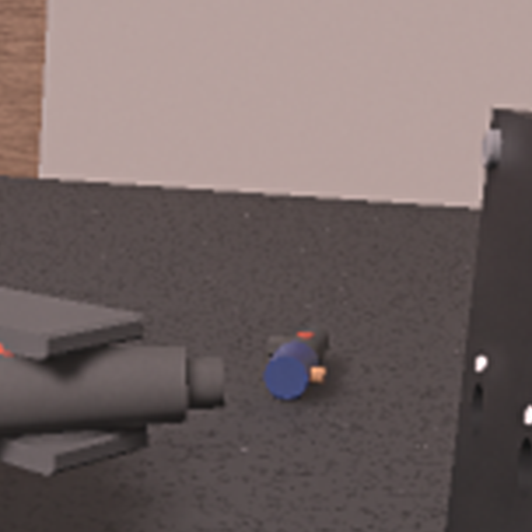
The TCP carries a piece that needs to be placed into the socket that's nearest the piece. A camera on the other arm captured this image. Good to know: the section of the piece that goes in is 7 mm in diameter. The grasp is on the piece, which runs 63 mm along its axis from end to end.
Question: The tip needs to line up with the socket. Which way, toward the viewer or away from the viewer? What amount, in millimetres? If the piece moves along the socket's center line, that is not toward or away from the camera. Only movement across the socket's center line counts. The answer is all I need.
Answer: 0 mm

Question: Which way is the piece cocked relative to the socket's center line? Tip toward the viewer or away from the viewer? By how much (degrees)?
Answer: Toward, 2°

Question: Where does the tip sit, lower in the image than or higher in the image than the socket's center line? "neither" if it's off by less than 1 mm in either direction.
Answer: Higher

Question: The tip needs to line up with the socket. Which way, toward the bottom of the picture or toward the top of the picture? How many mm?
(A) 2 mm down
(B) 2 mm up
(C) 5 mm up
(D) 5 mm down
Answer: A
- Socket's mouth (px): (477, 409)
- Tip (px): (223, 382)
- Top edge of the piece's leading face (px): (222, 357)
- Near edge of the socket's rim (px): (483, 410)
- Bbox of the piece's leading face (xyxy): [222, 357, 224, 407]
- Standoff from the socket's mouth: 36 mm
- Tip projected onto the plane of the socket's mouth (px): (478, 398)
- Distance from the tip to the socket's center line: 2 mm
